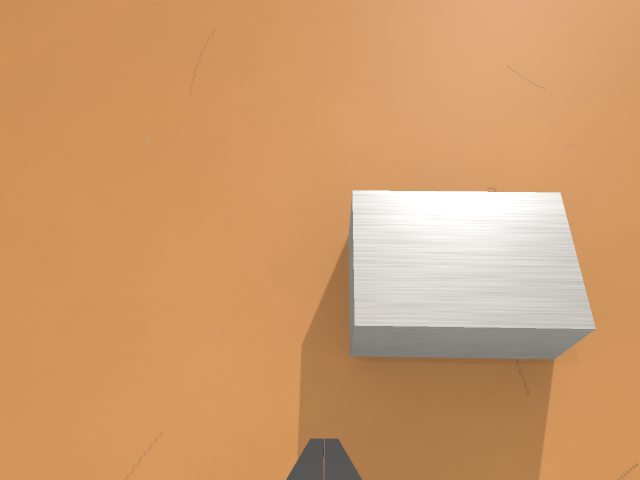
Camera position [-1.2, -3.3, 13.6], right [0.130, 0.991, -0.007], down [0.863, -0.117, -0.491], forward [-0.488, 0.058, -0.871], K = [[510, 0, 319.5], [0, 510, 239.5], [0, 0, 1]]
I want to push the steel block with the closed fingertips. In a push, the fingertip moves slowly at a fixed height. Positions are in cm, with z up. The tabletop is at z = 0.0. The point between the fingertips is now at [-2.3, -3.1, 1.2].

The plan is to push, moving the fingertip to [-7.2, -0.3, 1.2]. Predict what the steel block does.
It slides, and turns clockwise by about 40° (seen from above).

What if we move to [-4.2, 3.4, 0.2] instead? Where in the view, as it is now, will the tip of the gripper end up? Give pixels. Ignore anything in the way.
[558, 360]
